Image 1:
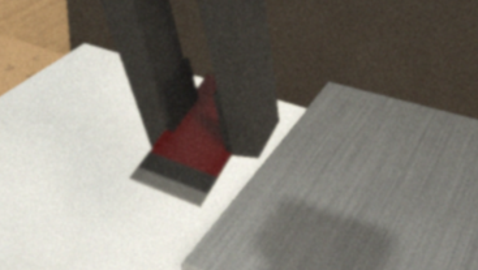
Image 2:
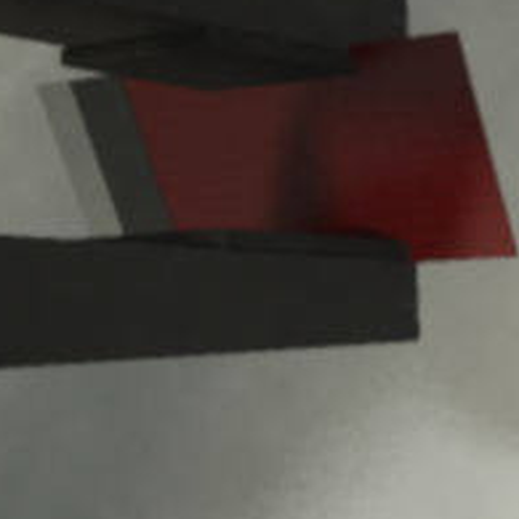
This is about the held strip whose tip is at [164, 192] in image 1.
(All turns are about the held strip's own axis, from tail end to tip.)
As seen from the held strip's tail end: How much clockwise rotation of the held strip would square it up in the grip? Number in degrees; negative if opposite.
18
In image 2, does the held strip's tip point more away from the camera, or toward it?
away
